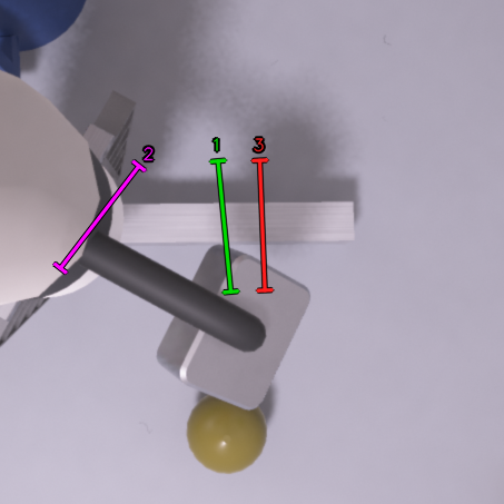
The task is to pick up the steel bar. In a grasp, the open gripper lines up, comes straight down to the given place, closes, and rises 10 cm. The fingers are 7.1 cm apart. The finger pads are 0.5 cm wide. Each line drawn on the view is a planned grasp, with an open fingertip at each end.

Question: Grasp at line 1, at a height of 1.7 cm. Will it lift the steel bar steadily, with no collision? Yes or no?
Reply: Yes
